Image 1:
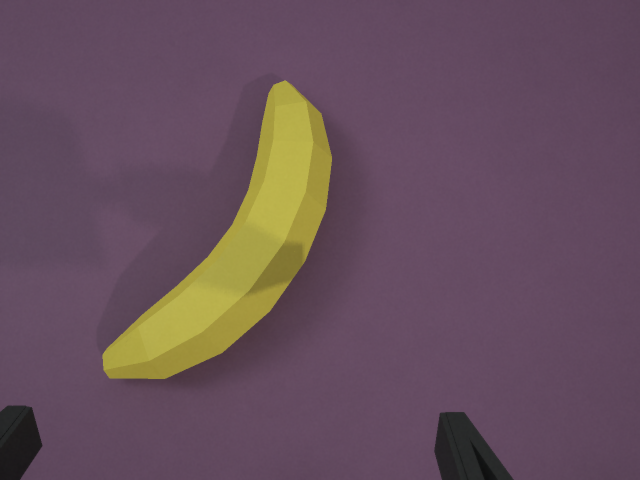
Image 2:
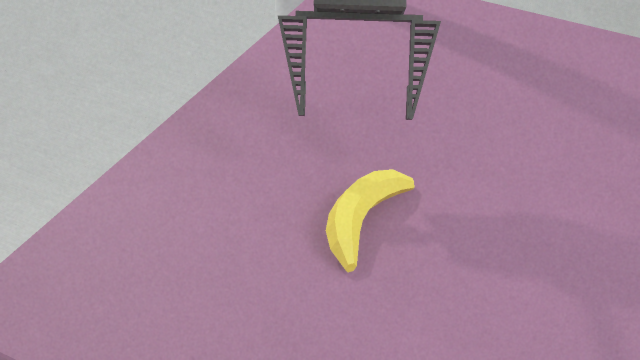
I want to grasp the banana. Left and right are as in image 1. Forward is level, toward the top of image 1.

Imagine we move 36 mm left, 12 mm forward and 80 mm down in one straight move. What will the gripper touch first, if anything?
The table
